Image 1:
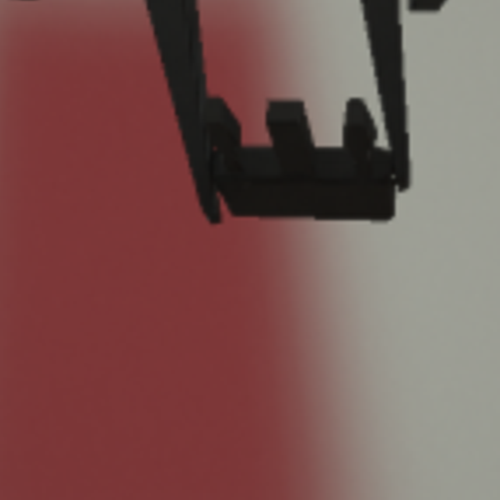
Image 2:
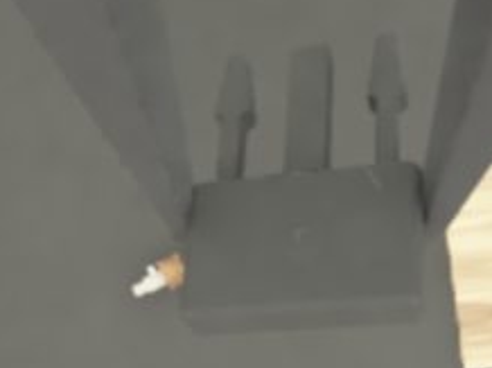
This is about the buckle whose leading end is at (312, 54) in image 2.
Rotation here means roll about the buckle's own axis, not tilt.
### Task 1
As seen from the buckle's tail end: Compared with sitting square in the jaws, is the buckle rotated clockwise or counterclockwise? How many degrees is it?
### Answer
12.3° counterclockwise

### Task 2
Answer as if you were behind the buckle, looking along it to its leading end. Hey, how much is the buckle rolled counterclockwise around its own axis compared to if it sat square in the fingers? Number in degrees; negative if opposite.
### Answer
+12.3

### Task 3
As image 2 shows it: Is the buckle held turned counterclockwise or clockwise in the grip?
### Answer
counterclockwise

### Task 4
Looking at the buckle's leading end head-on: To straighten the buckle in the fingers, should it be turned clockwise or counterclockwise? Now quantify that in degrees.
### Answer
12.3° counterclockwise
